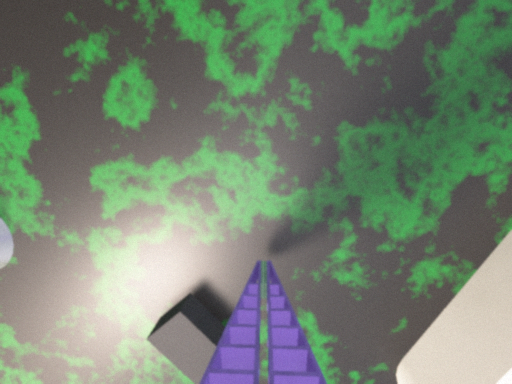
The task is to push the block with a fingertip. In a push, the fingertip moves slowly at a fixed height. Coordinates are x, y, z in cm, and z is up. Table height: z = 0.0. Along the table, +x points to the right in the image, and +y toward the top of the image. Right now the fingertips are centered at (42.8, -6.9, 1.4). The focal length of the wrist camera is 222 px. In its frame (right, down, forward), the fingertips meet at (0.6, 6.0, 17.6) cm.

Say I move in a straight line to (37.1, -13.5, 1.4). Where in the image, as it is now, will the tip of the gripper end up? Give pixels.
(196, 336)

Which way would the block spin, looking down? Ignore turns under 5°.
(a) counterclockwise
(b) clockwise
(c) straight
a

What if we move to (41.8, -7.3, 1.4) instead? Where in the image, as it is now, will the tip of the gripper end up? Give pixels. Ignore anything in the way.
(250, 271)

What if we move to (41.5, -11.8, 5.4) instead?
(243, 366)
